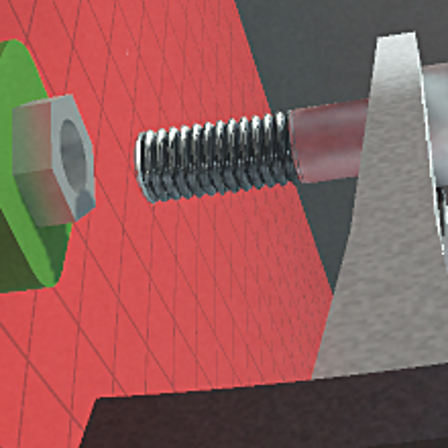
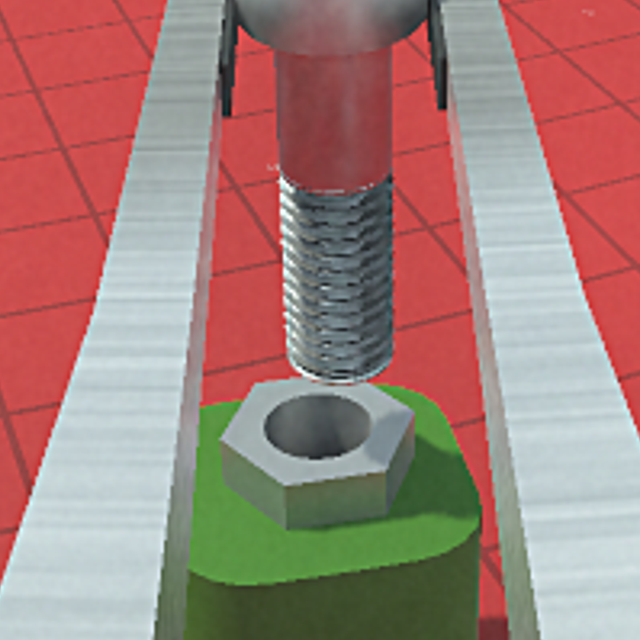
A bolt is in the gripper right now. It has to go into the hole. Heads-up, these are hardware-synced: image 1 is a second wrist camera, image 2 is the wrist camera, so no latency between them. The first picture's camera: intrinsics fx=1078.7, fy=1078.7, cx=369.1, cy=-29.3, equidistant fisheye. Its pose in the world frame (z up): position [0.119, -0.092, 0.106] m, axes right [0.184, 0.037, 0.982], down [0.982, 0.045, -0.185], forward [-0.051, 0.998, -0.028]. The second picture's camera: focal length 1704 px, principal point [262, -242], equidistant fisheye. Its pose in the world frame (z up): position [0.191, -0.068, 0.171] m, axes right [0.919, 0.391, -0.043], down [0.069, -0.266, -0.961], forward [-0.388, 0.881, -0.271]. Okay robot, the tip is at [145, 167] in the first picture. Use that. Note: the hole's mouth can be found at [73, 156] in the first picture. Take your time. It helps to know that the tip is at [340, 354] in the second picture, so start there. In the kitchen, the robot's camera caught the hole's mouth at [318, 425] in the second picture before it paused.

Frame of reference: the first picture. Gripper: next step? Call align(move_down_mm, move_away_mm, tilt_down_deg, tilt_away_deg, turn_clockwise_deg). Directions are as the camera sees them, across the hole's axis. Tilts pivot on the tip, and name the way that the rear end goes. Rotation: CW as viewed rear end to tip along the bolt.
align(-3.6, 1.1, -2, 3, 0)
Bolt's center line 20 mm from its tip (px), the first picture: [266, 151]
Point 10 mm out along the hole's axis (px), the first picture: [131, 147]
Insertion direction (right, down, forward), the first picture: [-0.98, 0.19, 0.03]
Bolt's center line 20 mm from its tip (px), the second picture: [336, 205]
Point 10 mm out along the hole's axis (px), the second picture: [315, 356]
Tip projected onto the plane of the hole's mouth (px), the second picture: [342, 438]
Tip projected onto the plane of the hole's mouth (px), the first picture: [75, 178]
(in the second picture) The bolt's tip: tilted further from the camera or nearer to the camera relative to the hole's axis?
Further
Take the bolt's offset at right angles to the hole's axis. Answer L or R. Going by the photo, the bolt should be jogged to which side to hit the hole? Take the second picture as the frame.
L
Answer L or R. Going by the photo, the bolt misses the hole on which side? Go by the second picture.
R
